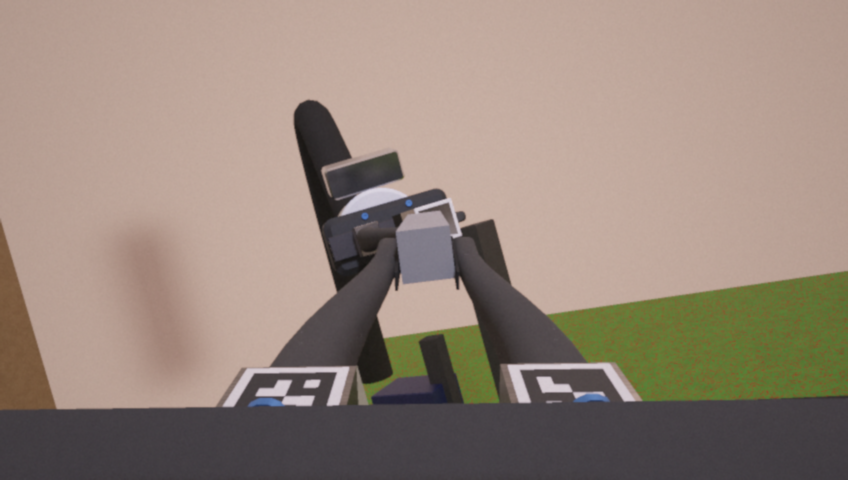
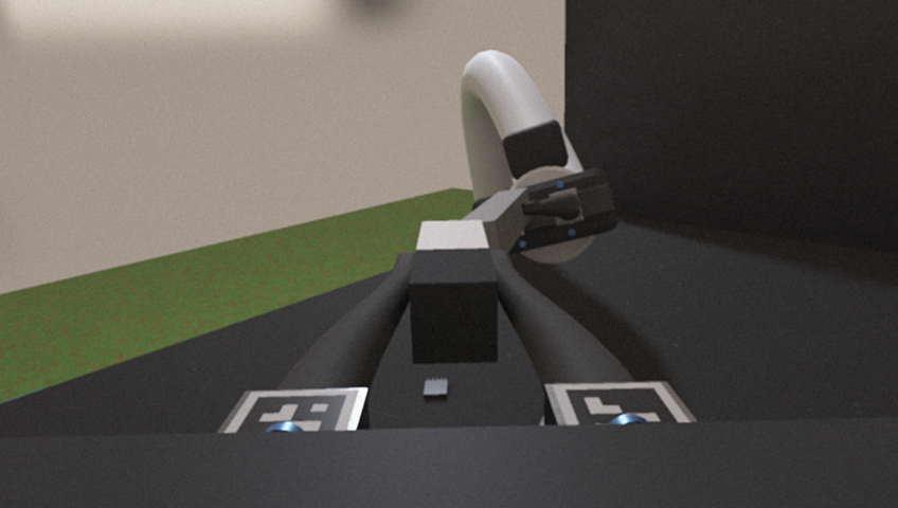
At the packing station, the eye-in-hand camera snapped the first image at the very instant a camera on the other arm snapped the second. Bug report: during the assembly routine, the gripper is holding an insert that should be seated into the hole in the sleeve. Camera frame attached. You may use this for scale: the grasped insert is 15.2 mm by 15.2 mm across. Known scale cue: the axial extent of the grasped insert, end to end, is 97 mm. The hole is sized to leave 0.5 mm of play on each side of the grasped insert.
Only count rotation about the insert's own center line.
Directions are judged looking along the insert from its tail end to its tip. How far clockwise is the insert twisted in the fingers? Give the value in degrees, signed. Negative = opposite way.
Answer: -6
